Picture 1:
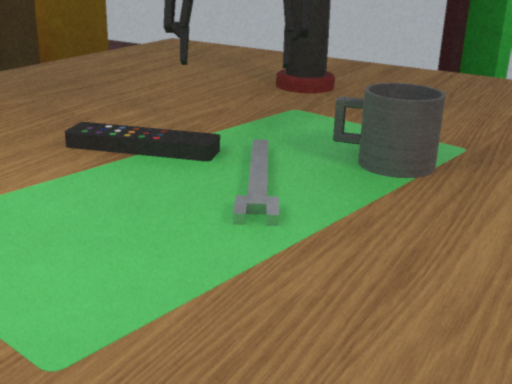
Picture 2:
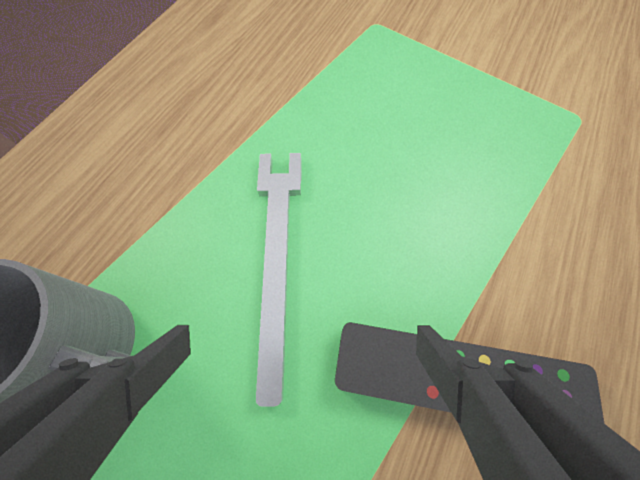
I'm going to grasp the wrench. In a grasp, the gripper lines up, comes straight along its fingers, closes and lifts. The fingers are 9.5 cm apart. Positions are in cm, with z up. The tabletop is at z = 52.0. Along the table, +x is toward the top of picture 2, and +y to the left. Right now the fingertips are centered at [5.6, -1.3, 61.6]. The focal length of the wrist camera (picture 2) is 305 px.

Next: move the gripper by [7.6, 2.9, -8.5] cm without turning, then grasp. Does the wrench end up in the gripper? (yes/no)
yes

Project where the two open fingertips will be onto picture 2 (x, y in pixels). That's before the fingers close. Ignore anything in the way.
[214, 247] and [336, 246]
